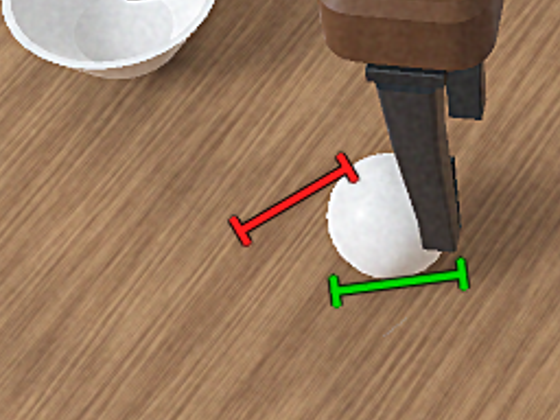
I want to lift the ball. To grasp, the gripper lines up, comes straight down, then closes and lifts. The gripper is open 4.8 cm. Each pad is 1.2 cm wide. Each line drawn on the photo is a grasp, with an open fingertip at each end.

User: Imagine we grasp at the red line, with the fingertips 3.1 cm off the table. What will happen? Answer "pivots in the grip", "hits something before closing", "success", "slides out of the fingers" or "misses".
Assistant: hits something before closing
